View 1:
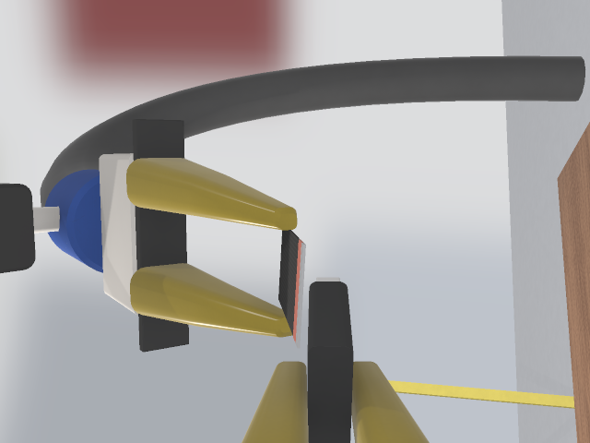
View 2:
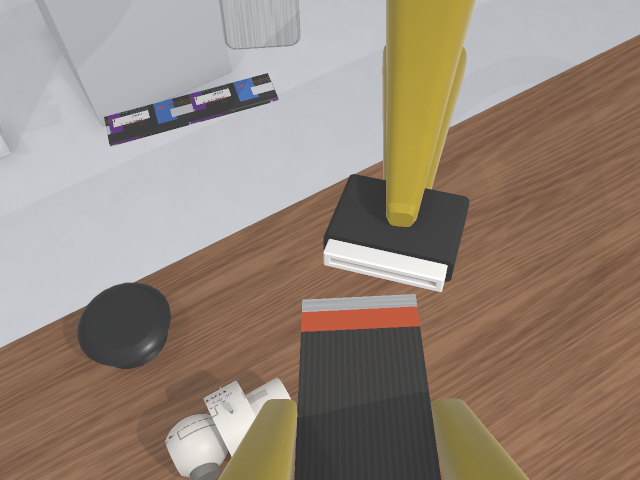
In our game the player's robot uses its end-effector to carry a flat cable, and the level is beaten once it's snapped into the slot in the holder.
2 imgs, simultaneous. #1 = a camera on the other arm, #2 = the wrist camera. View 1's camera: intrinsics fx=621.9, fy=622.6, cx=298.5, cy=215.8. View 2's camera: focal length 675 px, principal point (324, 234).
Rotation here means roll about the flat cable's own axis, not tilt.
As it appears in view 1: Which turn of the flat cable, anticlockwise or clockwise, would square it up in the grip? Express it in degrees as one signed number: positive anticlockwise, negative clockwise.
4
